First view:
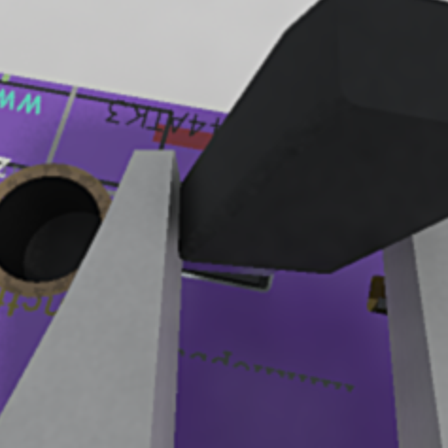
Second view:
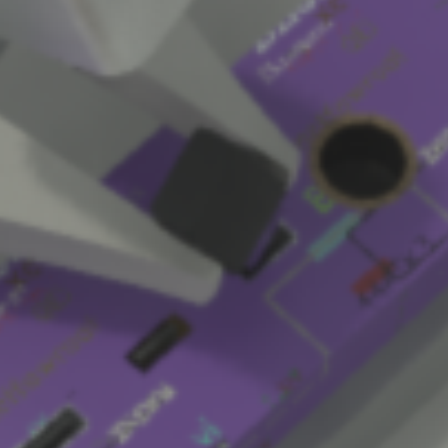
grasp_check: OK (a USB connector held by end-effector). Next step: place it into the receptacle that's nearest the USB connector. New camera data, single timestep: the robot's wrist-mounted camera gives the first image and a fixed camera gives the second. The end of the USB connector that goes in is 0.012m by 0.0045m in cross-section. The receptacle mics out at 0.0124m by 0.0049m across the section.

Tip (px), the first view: (225, 255)
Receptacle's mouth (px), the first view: (225, 263)
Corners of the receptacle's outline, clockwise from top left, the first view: (185, 238), (274, 255), (266, 290), (176, 271)
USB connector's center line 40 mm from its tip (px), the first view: (395, 118)
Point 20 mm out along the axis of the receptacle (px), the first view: (213, 206)
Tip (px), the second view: (258, 234)
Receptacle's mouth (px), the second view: (262, 250)
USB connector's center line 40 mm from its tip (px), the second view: (203, 188)
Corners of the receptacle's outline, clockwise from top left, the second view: (228, 263), (277, 220), (296, 237), (247, 281)
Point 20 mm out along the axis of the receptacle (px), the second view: (265, 198)
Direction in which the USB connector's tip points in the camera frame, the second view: [0.22, 0.17, 0.96]
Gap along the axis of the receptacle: 6 mm
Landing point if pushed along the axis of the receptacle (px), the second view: (257, 250)
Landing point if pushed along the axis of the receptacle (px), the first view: (228, 269)
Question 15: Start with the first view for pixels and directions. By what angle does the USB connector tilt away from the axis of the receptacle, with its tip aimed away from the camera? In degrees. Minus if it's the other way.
8
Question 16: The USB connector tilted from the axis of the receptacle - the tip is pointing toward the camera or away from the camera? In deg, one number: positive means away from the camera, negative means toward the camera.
8
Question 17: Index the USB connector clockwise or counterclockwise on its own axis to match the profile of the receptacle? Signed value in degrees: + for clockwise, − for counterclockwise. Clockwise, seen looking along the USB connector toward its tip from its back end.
12
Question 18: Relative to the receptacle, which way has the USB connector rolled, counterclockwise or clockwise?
Counterclockwise
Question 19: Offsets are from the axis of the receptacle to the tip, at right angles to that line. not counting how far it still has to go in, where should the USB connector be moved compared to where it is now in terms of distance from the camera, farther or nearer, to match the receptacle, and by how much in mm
farther, 1 mm
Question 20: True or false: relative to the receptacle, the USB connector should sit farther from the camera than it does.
True
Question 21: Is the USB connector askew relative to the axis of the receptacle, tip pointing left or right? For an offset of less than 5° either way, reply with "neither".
Left
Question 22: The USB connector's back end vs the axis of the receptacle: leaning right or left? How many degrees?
Right, 19°
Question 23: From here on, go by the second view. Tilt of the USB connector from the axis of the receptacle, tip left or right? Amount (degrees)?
Right, 13°
